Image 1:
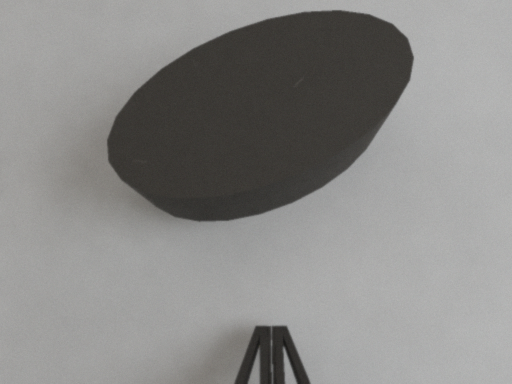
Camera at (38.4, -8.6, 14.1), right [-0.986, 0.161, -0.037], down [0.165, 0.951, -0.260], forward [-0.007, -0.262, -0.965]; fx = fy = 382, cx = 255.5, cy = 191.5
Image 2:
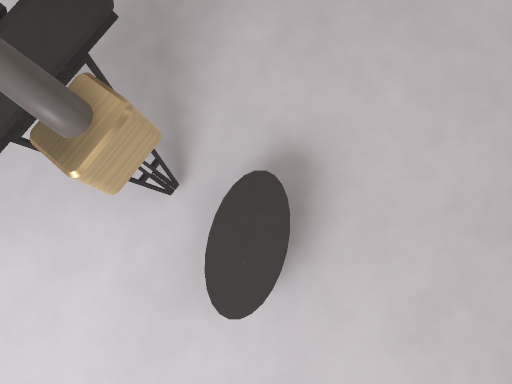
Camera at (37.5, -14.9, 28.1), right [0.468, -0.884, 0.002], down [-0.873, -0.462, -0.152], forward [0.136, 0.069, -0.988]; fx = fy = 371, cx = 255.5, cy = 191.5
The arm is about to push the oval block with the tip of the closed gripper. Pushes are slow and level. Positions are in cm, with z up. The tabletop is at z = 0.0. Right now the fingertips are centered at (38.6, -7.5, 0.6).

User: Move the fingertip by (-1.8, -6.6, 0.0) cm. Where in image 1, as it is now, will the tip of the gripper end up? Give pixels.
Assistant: (288, 139)

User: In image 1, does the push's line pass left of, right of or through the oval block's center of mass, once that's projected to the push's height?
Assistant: Right of it

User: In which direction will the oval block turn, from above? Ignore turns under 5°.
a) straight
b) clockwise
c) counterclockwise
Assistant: c

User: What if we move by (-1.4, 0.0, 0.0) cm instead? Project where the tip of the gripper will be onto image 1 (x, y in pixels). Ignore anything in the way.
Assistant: (311, 322)
